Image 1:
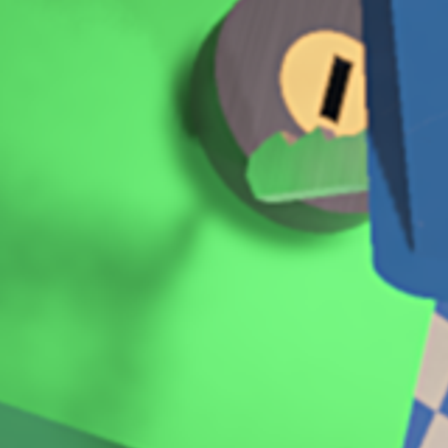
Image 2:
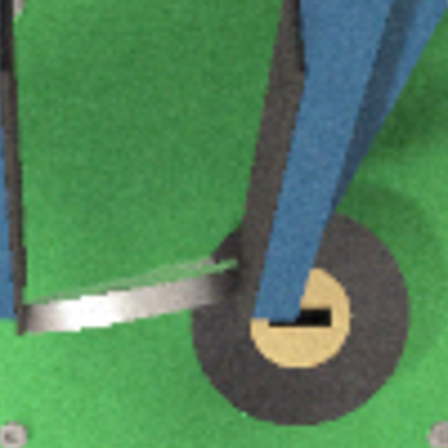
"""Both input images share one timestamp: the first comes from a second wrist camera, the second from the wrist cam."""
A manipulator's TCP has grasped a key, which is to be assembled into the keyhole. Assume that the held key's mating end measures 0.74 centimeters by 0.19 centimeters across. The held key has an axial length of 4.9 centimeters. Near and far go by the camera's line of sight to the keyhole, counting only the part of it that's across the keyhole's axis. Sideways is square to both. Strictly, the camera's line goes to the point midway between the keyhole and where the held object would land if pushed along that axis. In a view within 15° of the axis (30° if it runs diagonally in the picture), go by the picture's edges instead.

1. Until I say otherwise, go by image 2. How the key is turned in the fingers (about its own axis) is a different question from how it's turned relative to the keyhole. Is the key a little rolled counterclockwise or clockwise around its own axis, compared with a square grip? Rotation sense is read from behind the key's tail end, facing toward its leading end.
Counterclockwise
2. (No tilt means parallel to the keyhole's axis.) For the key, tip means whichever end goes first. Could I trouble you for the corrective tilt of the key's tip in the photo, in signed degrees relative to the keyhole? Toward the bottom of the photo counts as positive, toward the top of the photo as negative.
+10°
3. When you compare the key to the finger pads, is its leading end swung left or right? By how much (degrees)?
Right, 16°
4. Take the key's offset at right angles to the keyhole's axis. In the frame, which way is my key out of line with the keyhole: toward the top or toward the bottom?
top
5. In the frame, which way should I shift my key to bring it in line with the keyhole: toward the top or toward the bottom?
bottom
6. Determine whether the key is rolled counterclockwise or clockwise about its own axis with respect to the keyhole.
Counterclockwise
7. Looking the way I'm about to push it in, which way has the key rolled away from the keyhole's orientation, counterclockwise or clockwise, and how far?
Counterclockwise, 9°.
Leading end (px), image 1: (256, 168)
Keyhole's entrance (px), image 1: (336, 89)
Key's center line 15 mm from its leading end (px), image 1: (330, 156)
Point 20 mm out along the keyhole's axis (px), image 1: (421, 18)
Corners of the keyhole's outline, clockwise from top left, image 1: (334, 53), (354, 62), (338, 125), (317, 116)
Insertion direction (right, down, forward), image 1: [-0.46, 0.17, 0.87]
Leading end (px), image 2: (197, 265)
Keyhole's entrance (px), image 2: (299, 317)
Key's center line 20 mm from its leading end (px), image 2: (166, 280)
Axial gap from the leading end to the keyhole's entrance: 1 mm
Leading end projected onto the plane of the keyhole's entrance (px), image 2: (197, 266)
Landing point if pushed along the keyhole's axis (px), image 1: (252, 171)
